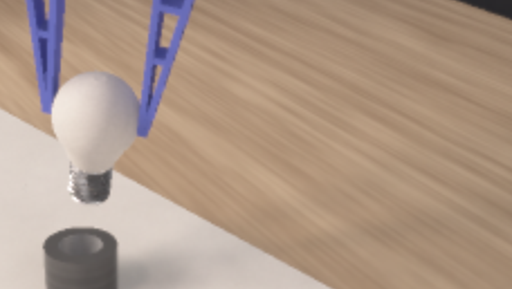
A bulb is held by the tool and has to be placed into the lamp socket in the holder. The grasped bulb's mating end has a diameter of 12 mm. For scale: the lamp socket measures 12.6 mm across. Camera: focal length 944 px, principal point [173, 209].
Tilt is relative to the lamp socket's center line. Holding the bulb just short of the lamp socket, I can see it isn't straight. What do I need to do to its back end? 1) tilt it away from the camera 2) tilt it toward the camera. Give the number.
1

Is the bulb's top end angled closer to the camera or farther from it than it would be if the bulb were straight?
It's angled closer to the camera.

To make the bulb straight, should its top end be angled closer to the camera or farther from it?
It should be angled farther from the camera.

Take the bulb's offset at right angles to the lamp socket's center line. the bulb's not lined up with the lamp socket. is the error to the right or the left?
to the right

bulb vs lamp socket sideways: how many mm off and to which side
3 mm, right

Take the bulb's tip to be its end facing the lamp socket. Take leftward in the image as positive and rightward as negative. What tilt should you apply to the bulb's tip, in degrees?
-6°

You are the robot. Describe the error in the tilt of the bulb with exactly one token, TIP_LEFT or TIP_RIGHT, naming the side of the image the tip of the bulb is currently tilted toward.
TIP_LEFT

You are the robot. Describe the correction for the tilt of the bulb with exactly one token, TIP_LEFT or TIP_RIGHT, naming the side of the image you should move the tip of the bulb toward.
TIP_RIGHT
